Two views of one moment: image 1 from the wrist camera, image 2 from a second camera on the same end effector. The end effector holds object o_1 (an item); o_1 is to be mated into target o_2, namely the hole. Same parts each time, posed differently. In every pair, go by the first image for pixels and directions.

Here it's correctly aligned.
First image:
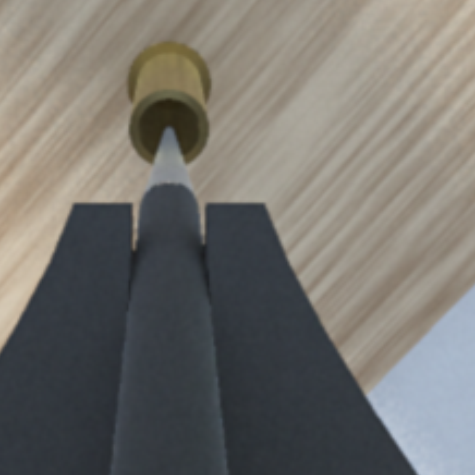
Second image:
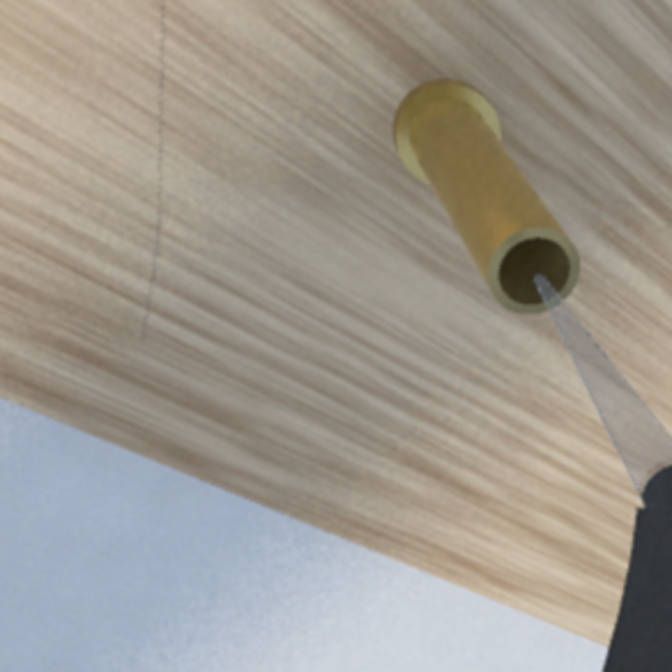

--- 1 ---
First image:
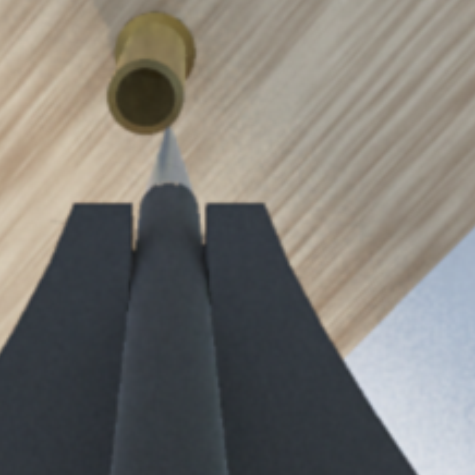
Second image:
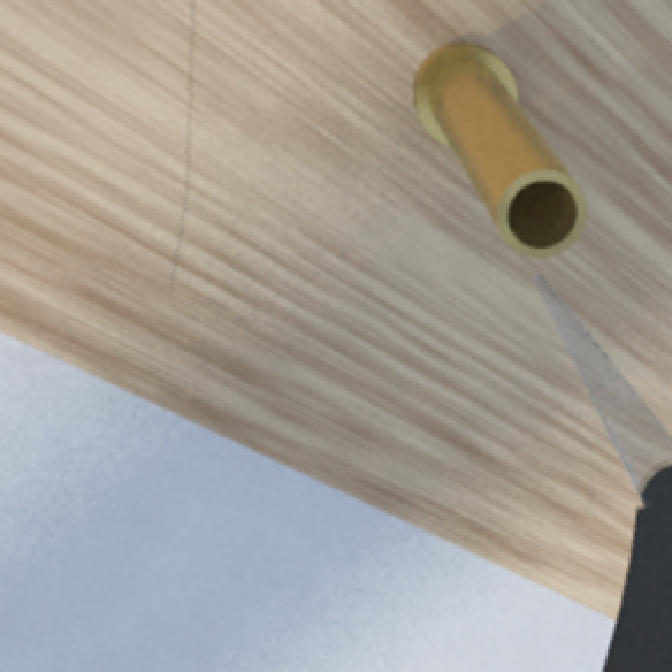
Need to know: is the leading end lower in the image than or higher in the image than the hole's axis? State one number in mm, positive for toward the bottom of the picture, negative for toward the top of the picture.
3.2
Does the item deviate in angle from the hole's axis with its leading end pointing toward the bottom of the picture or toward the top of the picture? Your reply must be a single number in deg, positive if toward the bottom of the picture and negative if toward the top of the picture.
2
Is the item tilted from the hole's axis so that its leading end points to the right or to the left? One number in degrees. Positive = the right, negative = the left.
-1
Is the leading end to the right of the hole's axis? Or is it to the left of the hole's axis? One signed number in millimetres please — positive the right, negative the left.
3.9
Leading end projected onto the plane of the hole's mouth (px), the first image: (170, 117)
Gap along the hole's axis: 9.8 mm

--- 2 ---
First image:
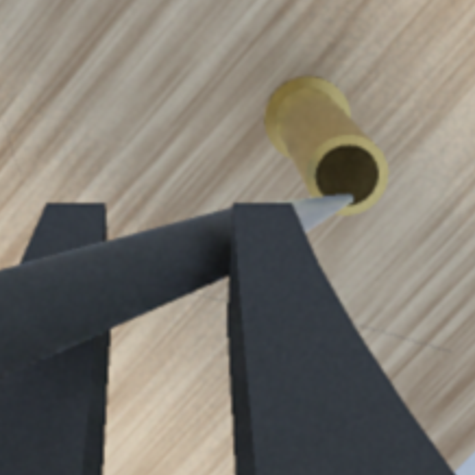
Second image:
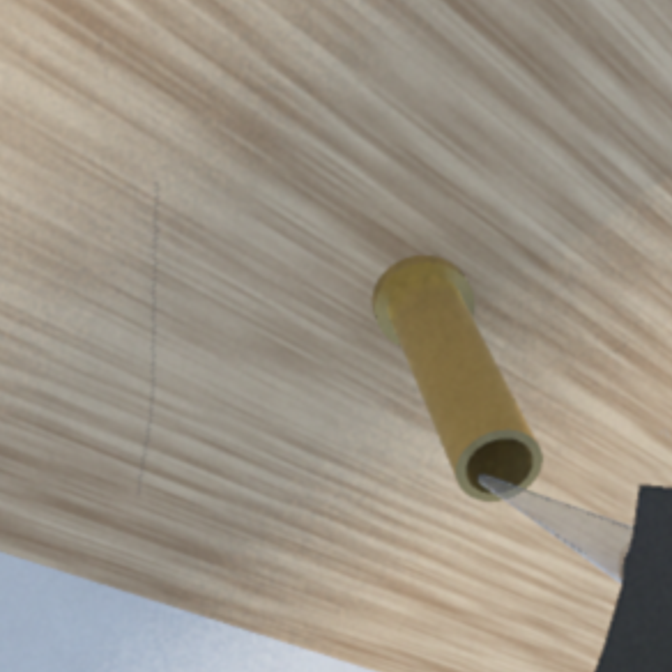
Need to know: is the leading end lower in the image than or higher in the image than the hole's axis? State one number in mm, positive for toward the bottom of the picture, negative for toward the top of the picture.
2.9
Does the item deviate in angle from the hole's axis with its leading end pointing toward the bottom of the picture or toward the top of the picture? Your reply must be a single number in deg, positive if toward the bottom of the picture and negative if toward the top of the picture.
9
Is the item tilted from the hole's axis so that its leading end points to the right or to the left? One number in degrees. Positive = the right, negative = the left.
23
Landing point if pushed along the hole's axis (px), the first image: (346, 194)
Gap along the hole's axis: 2.2 mm
